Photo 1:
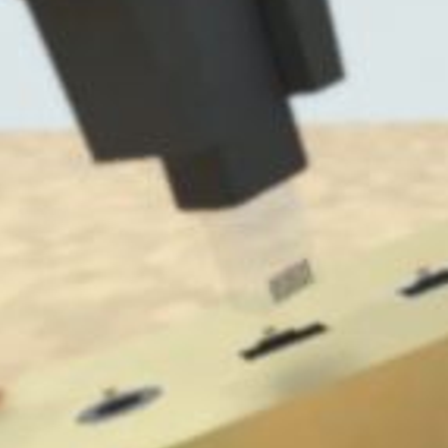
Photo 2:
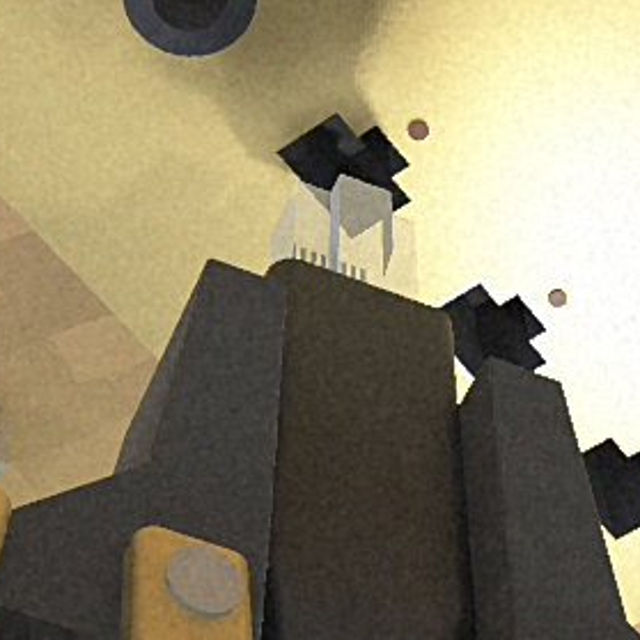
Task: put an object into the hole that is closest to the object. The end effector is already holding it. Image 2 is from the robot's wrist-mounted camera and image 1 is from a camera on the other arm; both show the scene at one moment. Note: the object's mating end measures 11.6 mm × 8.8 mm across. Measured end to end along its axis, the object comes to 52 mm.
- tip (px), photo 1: (278, 297)
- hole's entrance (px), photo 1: (284, 341)
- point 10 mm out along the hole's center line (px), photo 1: (260, 271)
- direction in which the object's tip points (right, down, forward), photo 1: [0.27, 0.90, 0.34]
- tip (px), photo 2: (342, 227)
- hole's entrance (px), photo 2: (344, 176)
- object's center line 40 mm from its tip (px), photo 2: (337, 567)
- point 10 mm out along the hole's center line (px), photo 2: (347, 235)
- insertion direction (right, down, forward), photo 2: [0.02, -0.40, 0.92]
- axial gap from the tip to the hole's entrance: 6.2 mm
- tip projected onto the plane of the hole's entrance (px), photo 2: (340, 191)
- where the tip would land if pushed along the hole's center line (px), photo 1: (293, 340)
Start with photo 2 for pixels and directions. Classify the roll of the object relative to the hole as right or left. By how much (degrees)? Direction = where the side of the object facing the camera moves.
left, 31°
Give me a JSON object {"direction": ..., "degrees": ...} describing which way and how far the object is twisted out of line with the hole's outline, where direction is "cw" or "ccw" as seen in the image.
{"direction": "ccw", "degrees": 31}
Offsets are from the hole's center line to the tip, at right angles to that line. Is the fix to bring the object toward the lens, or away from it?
Toward the lens, 1.6 mm.
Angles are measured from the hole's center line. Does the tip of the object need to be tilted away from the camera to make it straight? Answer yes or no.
yes
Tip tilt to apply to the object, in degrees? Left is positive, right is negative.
+2°
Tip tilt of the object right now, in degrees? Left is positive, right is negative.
-2°
